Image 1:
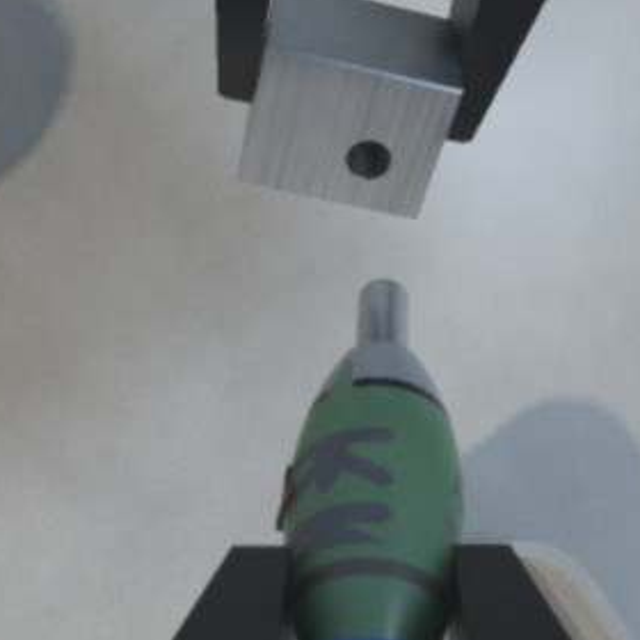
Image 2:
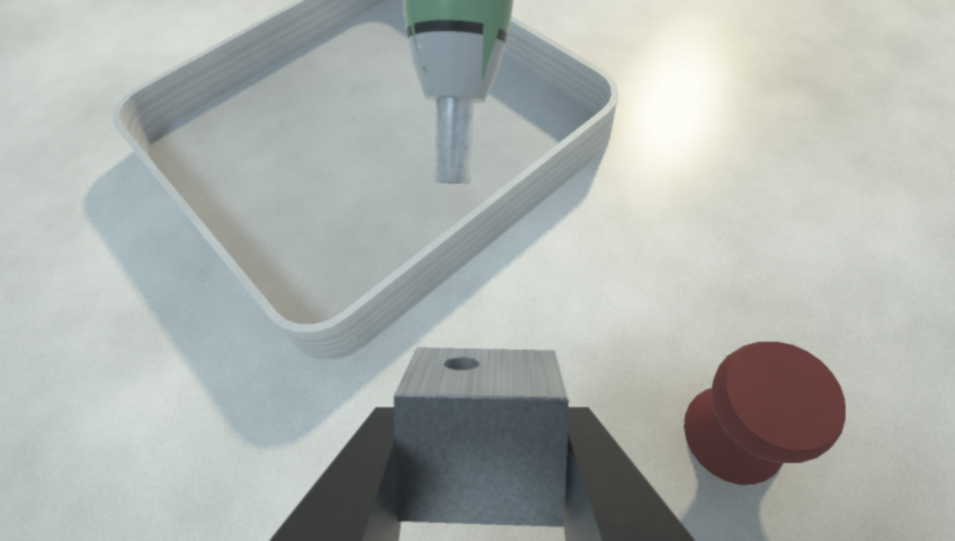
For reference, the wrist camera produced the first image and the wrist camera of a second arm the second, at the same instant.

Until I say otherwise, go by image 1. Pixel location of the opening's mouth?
[368, 160]
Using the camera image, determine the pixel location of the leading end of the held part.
[384, 297]
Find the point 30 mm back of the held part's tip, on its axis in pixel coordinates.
[371, 583]
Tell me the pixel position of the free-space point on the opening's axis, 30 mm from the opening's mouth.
[368, 353]
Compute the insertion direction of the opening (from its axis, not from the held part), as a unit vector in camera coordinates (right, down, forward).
[0.01, -0.62, 0.78]
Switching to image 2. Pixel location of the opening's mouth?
[461, 363]
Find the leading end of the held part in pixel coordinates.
[452, 183]
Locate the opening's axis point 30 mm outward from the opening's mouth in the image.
[462, 128]
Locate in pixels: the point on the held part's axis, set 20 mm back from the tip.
[458, 6]
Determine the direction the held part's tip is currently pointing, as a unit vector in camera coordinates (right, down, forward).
[-0.04, 0.98, 0.19]
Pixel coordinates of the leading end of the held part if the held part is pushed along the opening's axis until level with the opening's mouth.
[452, 366]
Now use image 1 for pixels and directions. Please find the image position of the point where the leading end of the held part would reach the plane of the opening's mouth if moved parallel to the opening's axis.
[381, 154]
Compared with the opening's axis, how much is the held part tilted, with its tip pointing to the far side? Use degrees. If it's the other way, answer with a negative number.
0
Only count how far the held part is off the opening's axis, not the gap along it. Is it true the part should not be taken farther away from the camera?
No
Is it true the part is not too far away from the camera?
Yes
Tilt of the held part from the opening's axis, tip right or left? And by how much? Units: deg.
Right, 2°
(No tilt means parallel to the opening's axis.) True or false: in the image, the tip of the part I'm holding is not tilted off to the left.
True
